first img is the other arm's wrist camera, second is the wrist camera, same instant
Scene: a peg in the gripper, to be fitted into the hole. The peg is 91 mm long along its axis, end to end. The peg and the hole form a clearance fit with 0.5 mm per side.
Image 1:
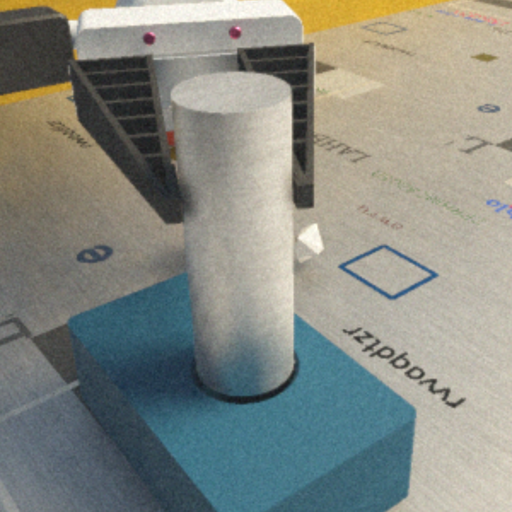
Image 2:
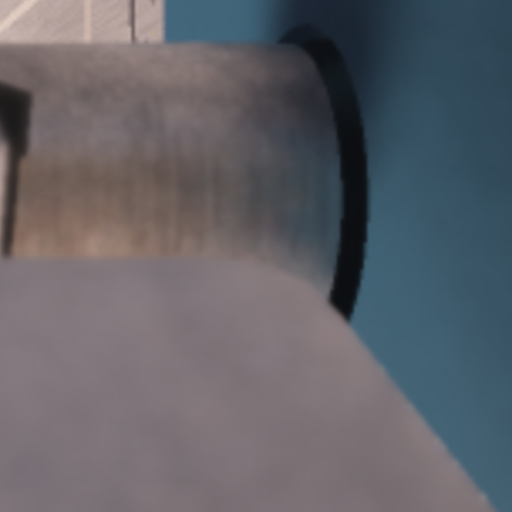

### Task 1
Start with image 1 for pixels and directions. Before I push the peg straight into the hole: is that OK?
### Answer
Yes. It's lined up and straight, so slide it straight in.
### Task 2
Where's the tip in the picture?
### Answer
(245, 362)
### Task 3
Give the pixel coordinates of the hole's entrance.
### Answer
(245, 365)
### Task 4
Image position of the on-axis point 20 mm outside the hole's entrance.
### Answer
(242, 315)
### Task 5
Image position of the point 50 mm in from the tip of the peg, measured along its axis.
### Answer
(238, 228)
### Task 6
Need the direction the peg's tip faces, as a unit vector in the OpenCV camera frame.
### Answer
[0.01, 0.87, 0.50]
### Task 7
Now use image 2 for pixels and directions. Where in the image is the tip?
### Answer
(283, 196)
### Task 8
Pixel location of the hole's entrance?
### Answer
(299, 196)
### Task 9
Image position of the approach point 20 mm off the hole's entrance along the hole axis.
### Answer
(104, 195)
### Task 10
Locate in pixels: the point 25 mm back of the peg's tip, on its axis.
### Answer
(39, 194)
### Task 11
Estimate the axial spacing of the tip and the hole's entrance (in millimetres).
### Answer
2 mm
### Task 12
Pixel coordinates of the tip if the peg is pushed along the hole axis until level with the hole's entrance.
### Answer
(299, 196)
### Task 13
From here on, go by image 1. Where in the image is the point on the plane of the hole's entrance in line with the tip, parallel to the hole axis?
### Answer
(245, 366)
